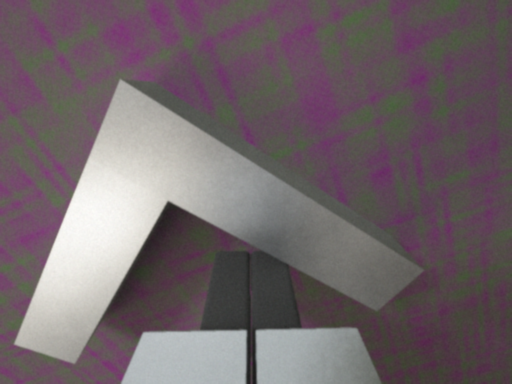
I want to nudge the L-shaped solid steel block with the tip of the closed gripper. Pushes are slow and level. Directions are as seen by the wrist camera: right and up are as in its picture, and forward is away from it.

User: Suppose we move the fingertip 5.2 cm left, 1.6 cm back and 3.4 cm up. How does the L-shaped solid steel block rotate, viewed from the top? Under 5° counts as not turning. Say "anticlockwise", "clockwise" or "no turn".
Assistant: no turn
